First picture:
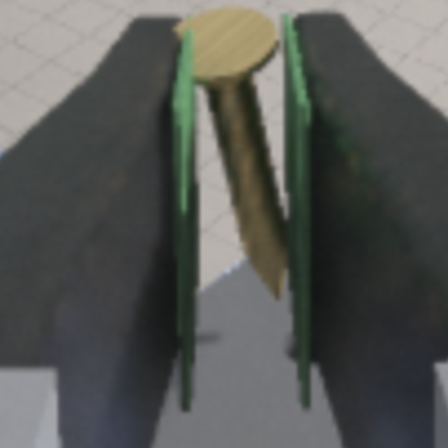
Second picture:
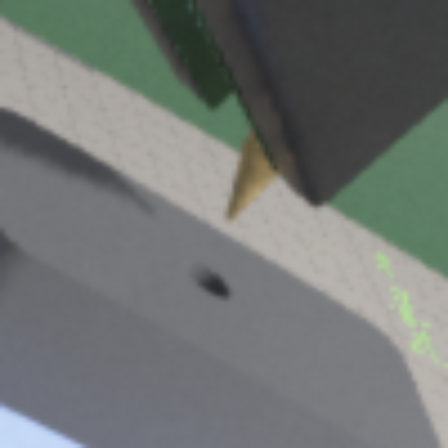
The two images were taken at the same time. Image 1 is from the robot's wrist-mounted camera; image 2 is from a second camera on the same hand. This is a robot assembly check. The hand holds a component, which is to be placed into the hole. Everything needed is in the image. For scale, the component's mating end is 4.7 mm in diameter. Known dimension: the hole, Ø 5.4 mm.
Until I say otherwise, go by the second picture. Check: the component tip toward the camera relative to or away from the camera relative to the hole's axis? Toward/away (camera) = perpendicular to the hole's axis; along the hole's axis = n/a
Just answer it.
Away
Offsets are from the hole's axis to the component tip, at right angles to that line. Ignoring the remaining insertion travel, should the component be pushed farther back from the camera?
No.
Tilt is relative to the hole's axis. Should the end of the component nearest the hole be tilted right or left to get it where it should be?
left
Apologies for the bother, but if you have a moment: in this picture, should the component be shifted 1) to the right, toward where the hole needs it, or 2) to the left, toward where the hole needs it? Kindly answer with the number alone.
1
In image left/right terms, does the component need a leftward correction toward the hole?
No
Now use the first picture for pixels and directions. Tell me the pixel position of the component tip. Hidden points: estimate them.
(278, 298)
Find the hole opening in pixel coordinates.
(309, 345)
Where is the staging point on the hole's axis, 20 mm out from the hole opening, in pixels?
(316, 192)
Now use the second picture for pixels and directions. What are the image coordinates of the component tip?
(228, 220)
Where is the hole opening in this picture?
(207, 279)
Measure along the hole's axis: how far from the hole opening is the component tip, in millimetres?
5 mm
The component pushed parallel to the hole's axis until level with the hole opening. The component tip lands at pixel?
(198, 257)
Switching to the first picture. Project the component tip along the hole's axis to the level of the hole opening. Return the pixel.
(277, 330)
